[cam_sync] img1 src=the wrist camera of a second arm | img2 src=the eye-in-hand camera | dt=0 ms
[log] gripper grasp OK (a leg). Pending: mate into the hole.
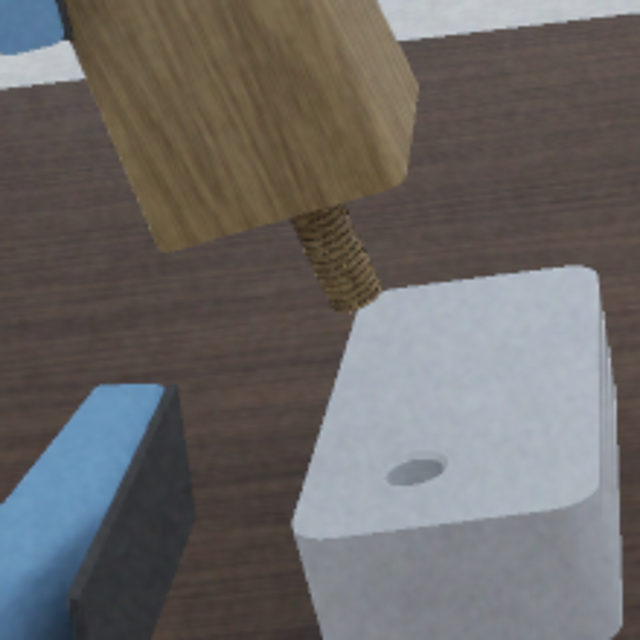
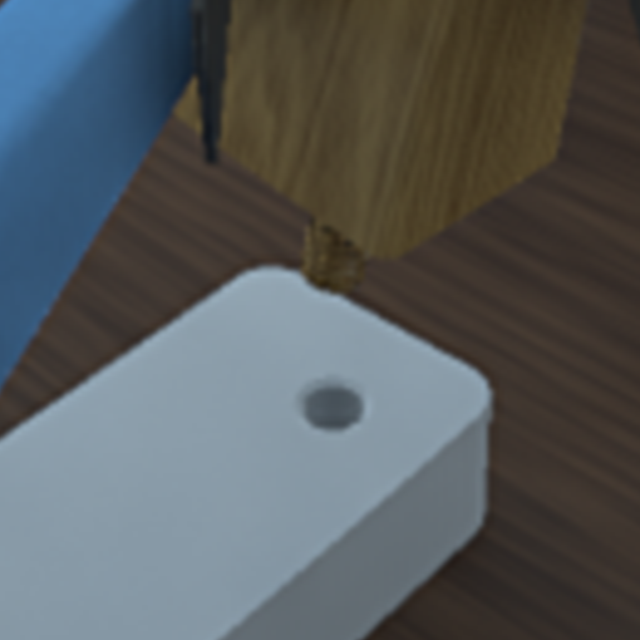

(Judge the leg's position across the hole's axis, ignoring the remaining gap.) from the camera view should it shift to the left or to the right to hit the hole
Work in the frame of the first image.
to the right
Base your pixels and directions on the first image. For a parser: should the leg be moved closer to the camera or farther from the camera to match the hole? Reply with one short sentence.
It should be moved closer to the camera.
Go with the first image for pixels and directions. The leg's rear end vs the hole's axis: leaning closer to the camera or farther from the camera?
Closer
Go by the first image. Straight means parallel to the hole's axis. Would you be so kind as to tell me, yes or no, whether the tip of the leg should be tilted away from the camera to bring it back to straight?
No
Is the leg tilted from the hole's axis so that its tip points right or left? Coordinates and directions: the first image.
Right
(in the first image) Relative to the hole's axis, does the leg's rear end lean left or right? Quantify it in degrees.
Left, 10°
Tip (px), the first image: [356, 298]
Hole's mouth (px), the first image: [413, 468]
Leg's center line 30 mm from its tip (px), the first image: [239, 42]
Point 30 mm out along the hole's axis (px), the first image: [356, 216]
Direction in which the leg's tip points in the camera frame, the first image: [0.26, 0.78, 0.57]
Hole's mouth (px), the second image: [332, 403]
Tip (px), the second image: [330, 275]
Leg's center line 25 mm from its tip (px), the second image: [386, 51]
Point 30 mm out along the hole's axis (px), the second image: [327, 164]
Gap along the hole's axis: 20.0 mm
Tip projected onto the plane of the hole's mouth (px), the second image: [334, 428]
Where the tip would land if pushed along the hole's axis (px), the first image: [394, 459]
